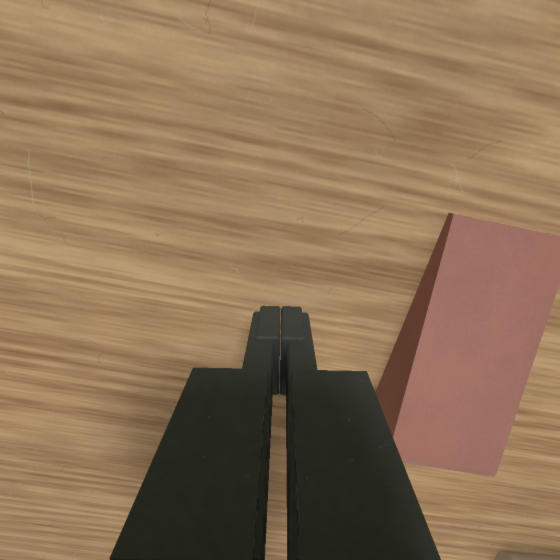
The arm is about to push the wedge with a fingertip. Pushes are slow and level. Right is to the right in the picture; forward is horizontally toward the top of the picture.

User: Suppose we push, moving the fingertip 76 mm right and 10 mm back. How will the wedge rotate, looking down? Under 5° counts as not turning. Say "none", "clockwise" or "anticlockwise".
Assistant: clockwise

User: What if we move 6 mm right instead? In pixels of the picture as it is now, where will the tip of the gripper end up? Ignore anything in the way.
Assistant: (298, 332)

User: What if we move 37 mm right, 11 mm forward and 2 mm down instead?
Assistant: (391, 299)
